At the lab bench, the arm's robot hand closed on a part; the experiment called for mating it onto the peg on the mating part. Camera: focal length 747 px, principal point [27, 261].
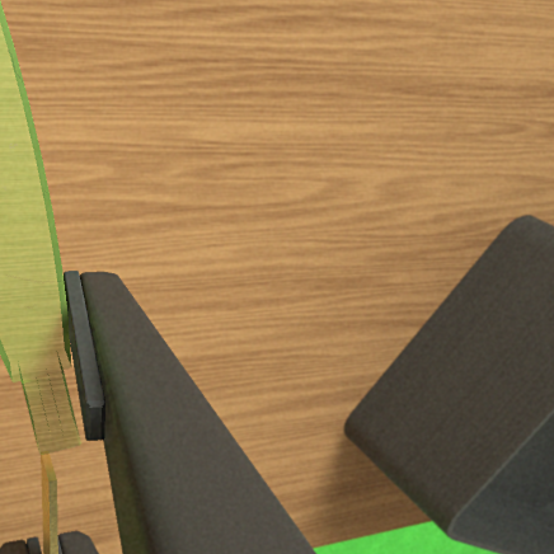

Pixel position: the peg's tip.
[48, 465]
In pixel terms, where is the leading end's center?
[56, 434]
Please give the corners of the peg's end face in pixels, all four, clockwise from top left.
[40, 451], [48, 450], [57, 480], [48, 481]
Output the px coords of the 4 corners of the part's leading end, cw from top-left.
[34, 424], [72, 415], [82, 446], [40, 456]
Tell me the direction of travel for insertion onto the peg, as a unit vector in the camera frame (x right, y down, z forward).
[0.03, 0.88, 0.47]
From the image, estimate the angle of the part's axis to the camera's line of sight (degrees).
66°
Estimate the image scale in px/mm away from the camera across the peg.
4.7
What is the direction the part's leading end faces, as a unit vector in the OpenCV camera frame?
[0.23, 0.95, 0.20]
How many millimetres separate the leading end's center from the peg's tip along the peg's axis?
6.7 mm
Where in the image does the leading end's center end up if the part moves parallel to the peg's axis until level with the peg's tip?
[57, 469]
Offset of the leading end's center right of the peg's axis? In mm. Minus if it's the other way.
1.3
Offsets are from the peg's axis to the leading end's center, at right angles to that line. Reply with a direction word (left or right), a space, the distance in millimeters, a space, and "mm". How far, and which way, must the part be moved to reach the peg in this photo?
left 1.3 mm
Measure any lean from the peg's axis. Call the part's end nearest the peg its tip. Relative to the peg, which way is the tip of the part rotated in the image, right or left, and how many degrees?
Right, 12 degrees
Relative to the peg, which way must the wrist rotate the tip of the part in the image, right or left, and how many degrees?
Left, 12 degrees
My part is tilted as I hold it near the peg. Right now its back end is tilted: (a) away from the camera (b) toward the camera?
a
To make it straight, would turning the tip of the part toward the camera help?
No
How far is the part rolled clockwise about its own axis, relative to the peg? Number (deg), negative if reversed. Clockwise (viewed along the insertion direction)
4
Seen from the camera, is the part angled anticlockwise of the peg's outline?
No
